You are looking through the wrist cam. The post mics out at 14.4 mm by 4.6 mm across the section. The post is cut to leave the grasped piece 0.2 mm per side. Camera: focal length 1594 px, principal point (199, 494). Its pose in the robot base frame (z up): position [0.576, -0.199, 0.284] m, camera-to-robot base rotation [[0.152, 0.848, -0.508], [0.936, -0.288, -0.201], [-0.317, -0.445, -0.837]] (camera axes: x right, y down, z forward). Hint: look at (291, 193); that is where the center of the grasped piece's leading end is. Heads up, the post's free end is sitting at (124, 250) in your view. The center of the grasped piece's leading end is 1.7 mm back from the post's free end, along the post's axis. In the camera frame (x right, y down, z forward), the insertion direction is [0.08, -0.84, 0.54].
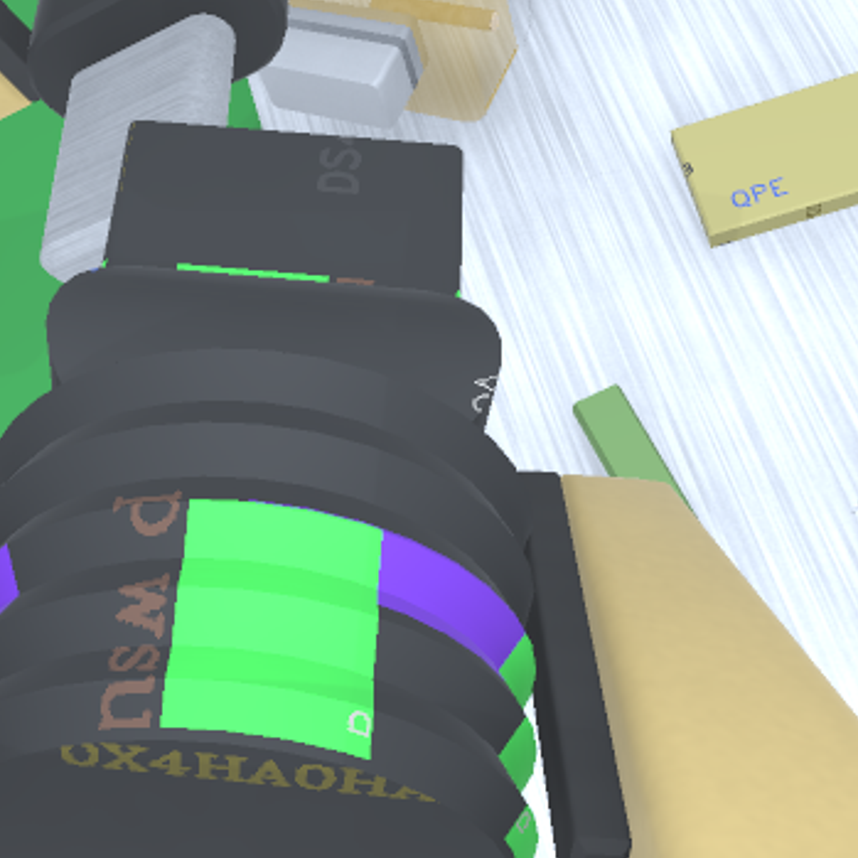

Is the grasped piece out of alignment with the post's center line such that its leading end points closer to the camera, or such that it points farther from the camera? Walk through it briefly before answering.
If it were straight, the grasped piece would be seen about 46° from end-on
It's seen about 44° from end-on
Its back end leans 46 - 44 = 2° closer to the camera, so its leading end points farther from the camera
Final answer: Farther

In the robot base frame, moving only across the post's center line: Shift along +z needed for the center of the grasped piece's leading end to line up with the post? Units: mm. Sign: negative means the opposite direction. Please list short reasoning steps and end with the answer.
Move right ≈ -10.6 mm, along [0.24, 0.90, -0.38]
Move farther from the camera ≈ 9.1 mm, along [0.02, -0.39, -0.92]
z: -10.6 × -0.38 + 9.1 × -0.92 = -4.3 mm
Final answer: -4.3

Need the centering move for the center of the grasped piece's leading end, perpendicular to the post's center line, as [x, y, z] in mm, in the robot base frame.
[-2.3, -13.1, -4.4]

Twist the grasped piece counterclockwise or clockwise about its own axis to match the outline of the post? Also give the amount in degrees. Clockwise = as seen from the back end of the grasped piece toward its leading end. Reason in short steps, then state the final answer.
Across its leading end, its midline runs from (131, 180) to (453, 207)
Matched to the post, that would run from (161, 248) to (435, 133)
So it's rolled about 35° clockwise
Final answer: 35° counterclockwise

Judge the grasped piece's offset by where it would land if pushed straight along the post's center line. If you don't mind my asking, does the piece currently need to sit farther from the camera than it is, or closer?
farther

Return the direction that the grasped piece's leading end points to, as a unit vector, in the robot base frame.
[-0.96, 0.22, -0.16]

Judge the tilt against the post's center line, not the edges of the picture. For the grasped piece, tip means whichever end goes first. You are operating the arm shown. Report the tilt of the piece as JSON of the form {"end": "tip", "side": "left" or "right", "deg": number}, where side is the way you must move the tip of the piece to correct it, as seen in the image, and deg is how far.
{"end": "tip", "side": "left", "deg": 2}

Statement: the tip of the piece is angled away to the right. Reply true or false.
true
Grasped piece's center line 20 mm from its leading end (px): (265, 440)
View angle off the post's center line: 49°
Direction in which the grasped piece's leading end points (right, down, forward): [0.11, -0.81, 0.58]
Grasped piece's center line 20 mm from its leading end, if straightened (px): (273, 449)
